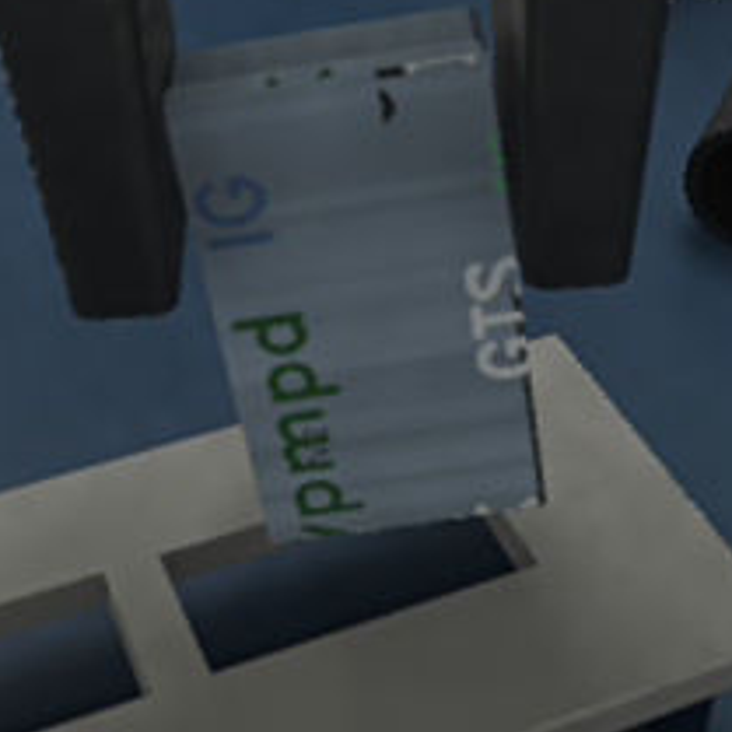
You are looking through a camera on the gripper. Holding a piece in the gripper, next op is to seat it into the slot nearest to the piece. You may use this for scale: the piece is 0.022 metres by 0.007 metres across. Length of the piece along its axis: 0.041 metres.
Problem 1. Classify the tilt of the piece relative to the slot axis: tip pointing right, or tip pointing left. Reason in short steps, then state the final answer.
Tip at (407, 502)
30 mm back along its center line: (346, 181)
If it were straight, that would be at (418, 200)
The difference has a component of 72.1 px left
At about 14.26 px/mm, that's 72.1 / 14.26 = 5.1 mm
Its top leans asin(5.1 / 30) = 10° that way, so its tip points right
Answer: Right
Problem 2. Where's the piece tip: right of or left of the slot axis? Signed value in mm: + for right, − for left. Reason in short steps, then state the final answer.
Tip at (407, 502), slot at (348, 559)
Gap along the axis ≈ 3.8 mm
Pushed straight in, it lands at (406, 535)
Its miss has a component of 57.6 px right
Scale that way ≈ 12.29 px/mm
Offset = 57.6 / 12.29 = 4.7 mm
Answer: 4.7
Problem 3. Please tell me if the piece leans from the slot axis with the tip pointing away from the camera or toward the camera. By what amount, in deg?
Toward, 6°
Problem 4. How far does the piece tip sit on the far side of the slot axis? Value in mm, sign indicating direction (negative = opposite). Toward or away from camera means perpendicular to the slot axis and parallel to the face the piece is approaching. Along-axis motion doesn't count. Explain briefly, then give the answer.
Tip at (407, 502), slot at (348, 559)
Gap along the axis ≈ 3.8 mm
Pushed straight in, it lands at (406, 535)
Its miss has a component of 26.0 px away from the camera
Scale that way ≈ 9.21 px/mm
Offset = 26.0 / 9.21 = 2.8 mm
Answer: 2.8
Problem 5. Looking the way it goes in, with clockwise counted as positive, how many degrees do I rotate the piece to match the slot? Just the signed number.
-21
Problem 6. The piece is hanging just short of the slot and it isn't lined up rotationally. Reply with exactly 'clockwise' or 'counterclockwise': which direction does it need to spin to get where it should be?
counterclockwise
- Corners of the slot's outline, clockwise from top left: (157, 555), (467, 459), (539, 564), (210, 674)
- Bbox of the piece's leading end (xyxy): [282, 463, 537, 543]
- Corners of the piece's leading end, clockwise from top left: (283, 499), (529, 463), (537, 506), (282, 543)
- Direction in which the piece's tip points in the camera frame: [0.16, 0.84, 0.53]
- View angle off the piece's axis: 50°
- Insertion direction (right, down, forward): [-0.01, 0.79, 0.62]
